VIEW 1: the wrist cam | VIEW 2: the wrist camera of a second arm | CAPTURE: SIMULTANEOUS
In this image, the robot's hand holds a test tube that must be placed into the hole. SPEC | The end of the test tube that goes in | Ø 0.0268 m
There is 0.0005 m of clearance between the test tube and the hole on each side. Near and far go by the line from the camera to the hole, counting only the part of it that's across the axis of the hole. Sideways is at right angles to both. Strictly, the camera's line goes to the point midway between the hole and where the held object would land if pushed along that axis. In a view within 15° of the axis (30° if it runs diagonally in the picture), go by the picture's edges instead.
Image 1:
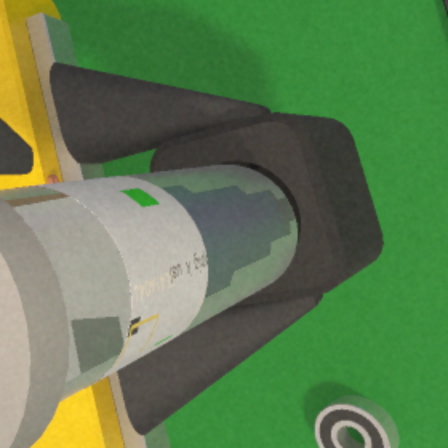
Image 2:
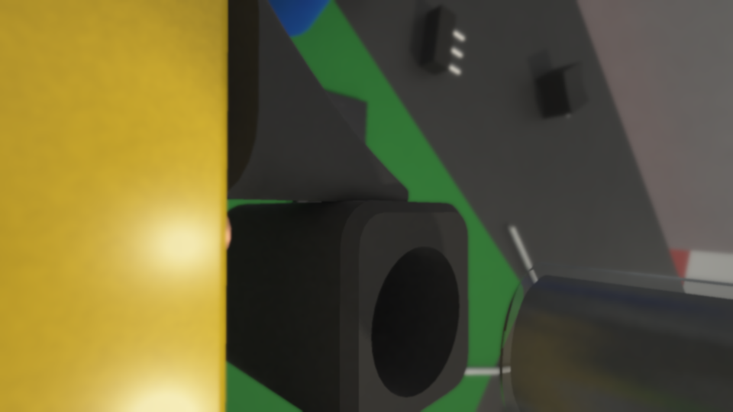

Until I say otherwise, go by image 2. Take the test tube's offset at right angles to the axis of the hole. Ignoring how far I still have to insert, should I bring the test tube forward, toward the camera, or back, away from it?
I should bring it forward.

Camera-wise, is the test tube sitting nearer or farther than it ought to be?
farther

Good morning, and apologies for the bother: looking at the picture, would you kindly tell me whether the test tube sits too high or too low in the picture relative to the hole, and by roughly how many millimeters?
Too high, by 0.6 mm

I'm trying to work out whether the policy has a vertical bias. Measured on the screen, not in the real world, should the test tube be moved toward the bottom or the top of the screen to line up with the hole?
Bottom

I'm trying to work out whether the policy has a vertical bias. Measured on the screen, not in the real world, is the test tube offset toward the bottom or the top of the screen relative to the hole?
Top
